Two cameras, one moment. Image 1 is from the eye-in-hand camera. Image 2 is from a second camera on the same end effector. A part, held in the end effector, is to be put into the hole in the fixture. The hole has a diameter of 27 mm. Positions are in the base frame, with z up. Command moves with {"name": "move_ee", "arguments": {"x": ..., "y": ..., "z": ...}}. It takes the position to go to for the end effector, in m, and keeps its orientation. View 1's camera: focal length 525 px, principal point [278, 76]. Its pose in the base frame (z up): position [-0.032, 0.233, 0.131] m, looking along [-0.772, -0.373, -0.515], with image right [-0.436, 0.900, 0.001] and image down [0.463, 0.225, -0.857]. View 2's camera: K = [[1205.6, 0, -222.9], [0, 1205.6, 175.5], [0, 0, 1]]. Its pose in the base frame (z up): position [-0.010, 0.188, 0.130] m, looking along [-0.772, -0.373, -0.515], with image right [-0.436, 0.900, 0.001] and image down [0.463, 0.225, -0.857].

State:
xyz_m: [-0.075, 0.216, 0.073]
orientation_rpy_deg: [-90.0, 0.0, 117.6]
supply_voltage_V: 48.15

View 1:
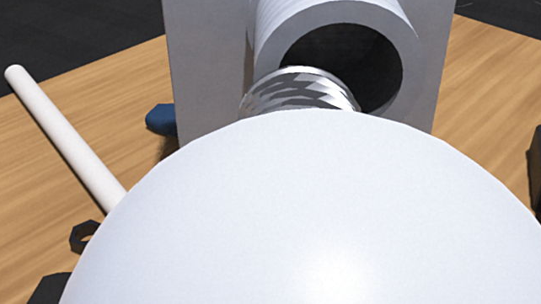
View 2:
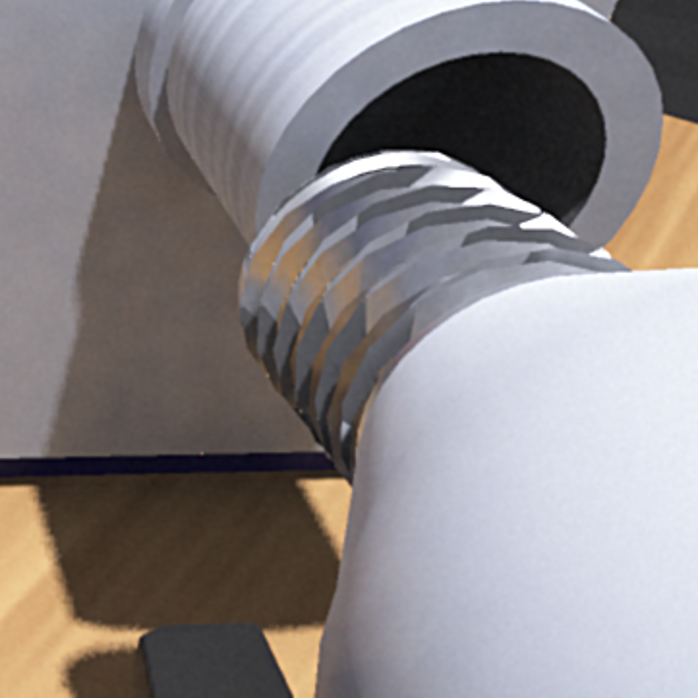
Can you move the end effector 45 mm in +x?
{"name": "move_ee", "arguments": {"x": -0.030, "y": 0.216, "z": 0.073}}

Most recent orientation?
[-90.0, 0.0, 117.6]
